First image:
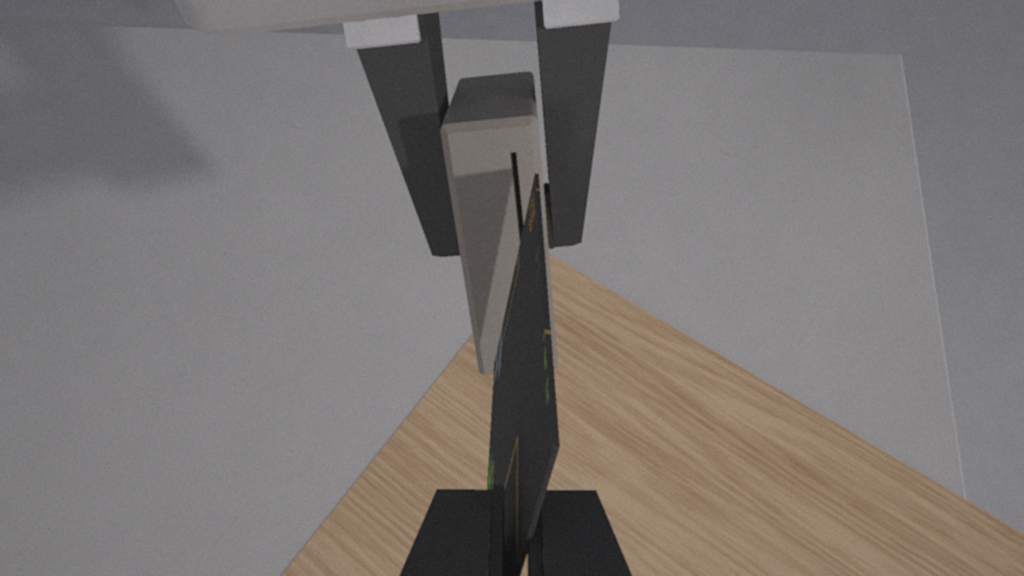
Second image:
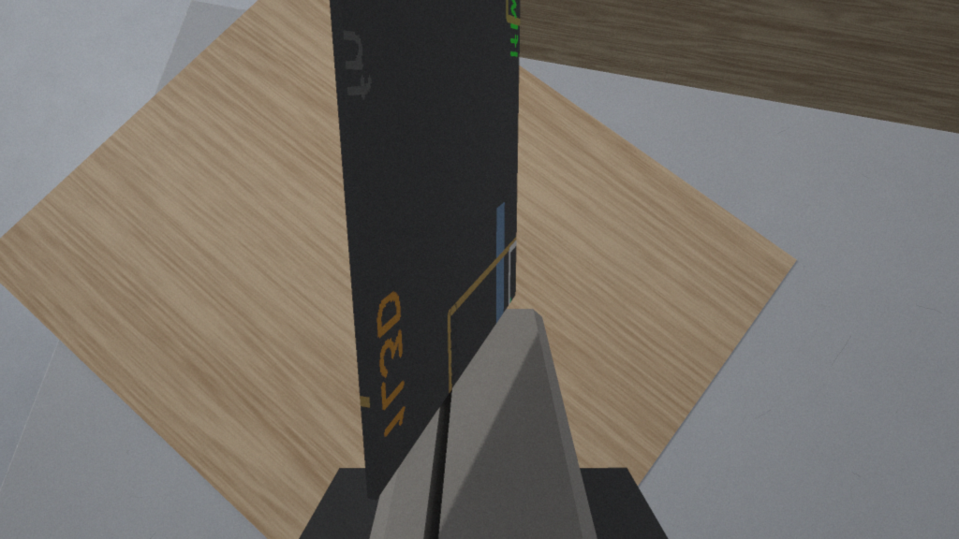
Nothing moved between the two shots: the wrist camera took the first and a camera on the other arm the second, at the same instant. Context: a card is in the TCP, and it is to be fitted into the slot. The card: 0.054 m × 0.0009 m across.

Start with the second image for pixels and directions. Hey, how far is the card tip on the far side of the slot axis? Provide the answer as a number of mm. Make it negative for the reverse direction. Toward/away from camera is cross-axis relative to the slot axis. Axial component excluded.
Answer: 2
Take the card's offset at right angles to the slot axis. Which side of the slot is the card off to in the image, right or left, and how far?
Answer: Right, 3 mm
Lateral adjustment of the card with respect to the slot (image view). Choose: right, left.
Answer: Left
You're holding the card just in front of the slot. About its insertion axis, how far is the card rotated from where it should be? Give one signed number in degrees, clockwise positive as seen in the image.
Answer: +16.4°
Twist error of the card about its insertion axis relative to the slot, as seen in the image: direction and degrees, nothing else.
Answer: clockwise 16.4°
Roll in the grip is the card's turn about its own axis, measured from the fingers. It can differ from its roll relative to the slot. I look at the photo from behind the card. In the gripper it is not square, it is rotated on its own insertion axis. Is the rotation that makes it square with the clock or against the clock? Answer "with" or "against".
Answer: against
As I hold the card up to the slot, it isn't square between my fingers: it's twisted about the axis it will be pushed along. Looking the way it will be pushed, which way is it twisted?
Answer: Clockwise
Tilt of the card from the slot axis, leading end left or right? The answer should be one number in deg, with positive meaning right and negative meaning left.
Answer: 0.0
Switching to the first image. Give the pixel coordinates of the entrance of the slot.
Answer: (524, 257)
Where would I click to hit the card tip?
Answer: (514, 276)
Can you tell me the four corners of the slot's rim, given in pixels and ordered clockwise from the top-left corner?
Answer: (510, 156), (516, 155), (535, 342), (530, 343)
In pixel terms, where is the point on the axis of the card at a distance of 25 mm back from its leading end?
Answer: (513, 333)
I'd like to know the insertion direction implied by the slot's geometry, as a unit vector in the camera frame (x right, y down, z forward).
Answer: [0.01, -0.50, 0.87]
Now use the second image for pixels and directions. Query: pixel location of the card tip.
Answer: (464, 366)
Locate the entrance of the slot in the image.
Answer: (444, 411)
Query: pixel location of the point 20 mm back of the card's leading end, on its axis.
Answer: (462, 217)
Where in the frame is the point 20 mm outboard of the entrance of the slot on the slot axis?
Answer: (441, 266)
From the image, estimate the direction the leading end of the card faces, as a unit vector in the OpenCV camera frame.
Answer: [0.00, 0.95, 0.31]
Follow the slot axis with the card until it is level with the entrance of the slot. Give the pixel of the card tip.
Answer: (465, 402)
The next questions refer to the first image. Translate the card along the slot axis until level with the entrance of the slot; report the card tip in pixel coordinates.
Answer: (514, 265)
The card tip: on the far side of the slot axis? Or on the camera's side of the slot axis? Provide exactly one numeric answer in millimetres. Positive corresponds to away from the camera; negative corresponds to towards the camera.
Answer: 2
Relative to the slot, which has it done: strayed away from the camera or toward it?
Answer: away
